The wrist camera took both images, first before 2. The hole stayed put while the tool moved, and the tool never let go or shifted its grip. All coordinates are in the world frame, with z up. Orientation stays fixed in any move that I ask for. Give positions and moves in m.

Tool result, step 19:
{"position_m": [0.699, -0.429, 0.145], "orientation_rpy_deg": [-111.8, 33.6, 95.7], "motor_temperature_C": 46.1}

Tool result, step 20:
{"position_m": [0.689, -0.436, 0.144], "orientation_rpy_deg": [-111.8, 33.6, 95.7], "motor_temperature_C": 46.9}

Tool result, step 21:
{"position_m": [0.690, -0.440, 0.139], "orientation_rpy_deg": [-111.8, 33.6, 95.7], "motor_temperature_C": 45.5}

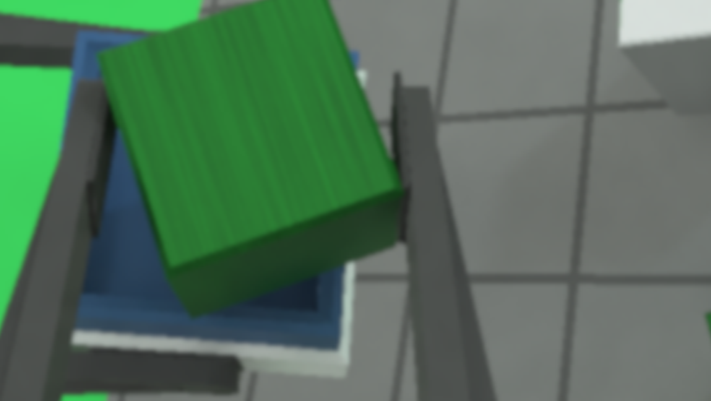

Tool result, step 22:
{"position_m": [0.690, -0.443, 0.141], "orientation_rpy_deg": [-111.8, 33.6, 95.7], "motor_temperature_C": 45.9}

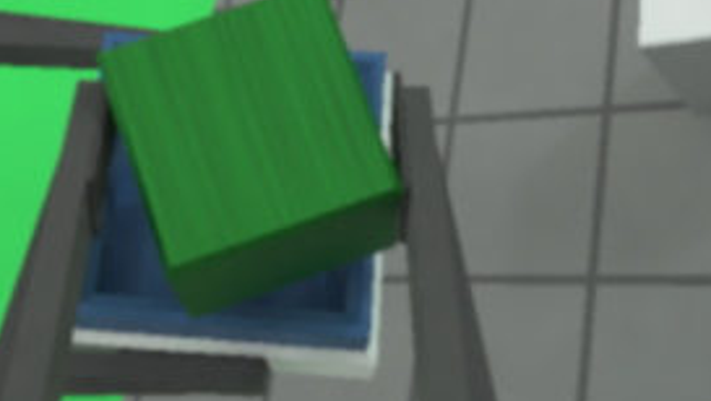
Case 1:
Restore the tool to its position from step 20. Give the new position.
[0.689, -0.436, 0.144]
